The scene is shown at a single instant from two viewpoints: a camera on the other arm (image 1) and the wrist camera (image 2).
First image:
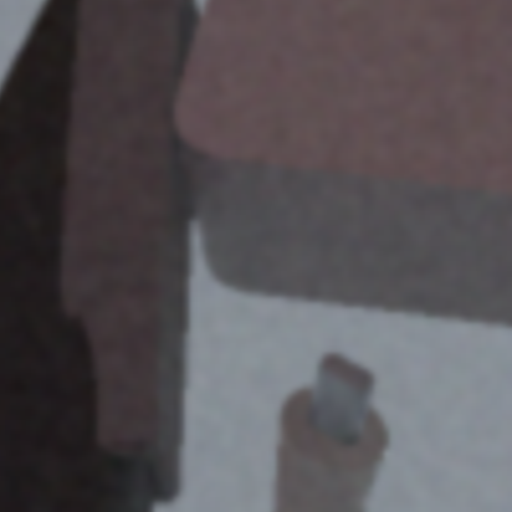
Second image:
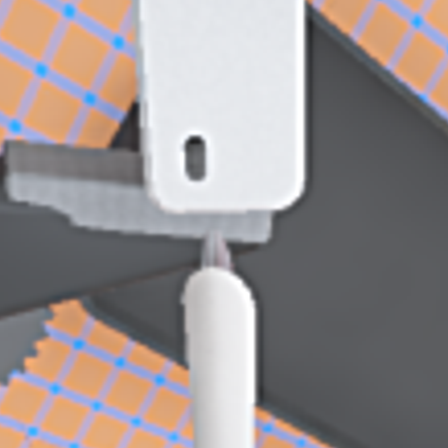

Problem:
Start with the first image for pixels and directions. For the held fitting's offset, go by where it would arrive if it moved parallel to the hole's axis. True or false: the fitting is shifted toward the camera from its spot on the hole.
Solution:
False
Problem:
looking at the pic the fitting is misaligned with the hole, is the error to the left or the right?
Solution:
to the right
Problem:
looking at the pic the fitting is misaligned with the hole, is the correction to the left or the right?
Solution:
to the left
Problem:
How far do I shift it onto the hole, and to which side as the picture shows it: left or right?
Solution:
1.4 mm to the left
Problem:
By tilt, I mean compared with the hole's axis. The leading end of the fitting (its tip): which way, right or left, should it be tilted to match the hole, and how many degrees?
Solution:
Left, 8.8°
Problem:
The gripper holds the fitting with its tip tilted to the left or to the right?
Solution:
The tip is tilted to the right.
